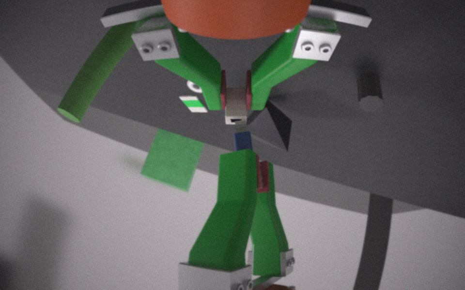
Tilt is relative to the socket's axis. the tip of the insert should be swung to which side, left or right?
right
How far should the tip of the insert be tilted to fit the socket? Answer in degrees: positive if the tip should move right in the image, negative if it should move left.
+6°
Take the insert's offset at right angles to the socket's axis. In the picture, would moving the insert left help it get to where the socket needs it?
Yes
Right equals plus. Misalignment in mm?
3 mm
